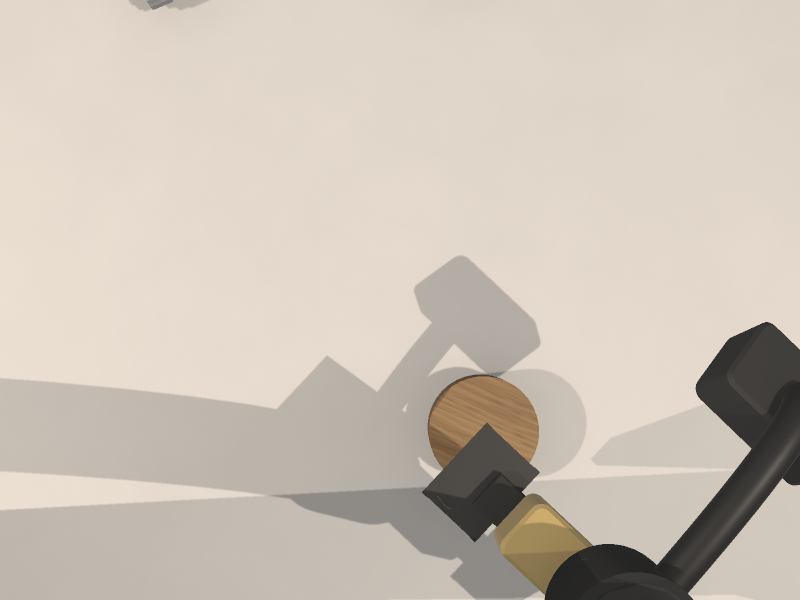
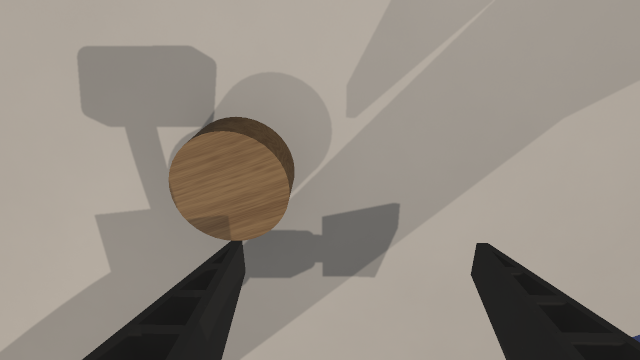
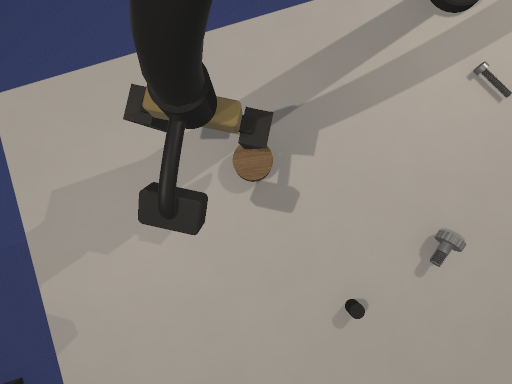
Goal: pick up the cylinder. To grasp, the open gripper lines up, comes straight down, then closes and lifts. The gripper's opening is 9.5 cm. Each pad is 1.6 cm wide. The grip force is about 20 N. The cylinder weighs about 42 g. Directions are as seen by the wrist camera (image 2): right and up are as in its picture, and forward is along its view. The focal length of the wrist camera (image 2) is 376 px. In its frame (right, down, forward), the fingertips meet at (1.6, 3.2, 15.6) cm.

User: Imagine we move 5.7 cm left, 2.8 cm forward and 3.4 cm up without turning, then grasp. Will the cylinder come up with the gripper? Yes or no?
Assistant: Yes
